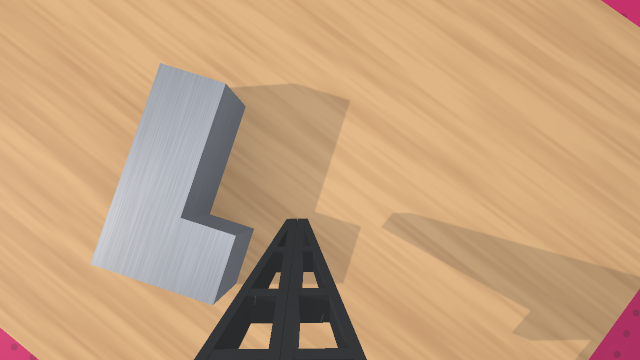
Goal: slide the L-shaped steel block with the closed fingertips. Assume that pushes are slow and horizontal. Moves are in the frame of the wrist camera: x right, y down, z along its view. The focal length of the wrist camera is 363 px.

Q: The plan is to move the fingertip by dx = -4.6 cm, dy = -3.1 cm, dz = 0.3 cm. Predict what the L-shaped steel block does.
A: It slides, and turns counterclockwise by about 25° (seen from above).

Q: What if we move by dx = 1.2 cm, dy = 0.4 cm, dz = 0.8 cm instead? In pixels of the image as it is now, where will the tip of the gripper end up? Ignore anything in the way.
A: (331, 234)

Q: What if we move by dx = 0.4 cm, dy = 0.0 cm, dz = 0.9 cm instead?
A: (309, 223)

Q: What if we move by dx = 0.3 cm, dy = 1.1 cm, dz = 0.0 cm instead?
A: (306, 258)

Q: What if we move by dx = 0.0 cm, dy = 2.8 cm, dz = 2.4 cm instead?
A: (301, 288)

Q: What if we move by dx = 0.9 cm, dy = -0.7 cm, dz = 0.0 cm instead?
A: (324, 206)

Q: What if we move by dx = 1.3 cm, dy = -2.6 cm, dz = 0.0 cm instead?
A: (336, 149)
